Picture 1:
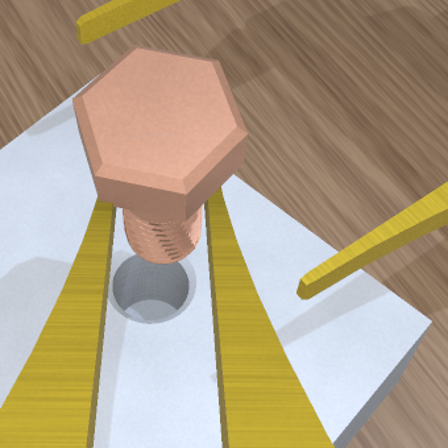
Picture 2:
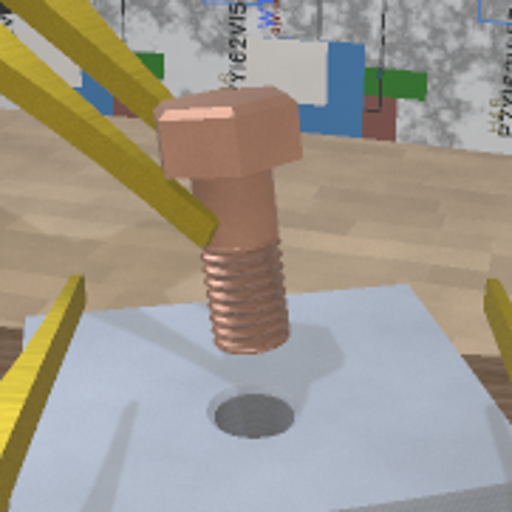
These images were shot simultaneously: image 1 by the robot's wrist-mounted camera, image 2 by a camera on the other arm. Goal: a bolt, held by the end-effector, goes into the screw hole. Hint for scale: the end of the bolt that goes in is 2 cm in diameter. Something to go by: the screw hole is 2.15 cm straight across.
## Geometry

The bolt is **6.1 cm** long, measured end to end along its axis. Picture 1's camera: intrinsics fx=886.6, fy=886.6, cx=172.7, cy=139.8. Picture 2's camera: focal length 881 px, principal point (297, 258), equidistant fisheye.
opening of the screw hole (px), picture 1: (150, 281)
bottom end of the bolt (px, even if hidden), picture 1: (163, 229)
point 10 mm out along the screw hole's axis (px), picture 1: (150, 263)
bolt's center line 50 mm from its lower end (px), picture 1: (159, 137)
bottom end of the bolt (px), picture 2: (252, 339)
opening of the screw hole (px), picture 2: (254, 409)
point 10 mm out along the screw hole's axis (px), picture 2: (254, 378)
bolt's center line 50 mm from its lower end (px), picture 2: (227, 143)
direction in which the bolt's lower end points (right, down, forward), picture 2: [0.10, 0.94, 0.33]
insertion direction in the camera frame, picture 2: [-0.02, 0.90, 0.43]
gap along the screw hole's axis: 2.4 cm
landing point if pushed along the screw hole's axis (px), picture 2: (253, 418)
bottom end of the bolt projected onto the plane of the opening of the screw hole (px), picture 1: (162, 275)
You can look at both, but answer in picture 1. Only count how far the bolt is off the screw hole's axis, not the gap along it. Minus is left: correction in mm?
-3 mm
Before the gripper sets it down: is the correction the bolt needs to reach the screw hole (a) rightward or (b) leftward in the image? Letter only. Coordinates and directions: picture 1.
b
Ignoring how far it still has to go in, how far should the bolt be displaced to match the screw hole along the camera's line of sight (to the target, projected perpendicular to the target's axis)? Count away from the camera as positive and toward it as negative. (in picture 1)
-2 mm
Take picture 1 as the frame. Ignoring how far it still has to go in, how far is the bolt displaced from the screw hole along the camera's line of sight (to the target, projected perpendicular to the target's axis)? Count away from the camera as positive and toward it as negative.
+2 mm
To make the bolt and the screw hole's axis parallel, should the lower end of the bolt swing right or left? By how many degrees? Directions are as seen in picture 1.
left, 1°
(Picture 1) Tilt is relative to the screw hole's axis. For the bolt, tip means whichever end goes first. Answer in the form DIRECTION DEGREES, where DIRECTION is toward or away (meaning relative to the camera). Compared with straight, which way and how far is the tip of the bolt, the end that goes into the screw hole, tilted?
away 9
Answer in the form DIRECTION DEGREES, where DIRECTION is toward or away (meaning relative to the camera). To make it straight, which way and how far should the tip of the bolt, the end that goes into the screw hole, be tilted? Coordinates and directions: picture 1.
toward 9
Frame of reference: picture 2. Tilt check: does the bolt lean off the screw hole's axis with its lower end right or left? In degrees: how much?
right, 6°
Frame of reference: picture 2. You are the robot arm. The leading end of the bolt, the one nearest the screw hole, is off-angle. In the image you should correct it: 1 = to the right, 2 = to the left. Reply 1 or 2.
2
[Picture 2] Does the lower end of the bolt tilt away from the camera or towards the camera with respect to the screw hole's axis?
towards
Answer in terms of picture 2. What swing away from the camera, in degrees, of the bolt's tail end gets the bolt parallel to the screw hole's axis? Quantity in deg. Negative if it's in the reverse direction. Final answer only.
-6
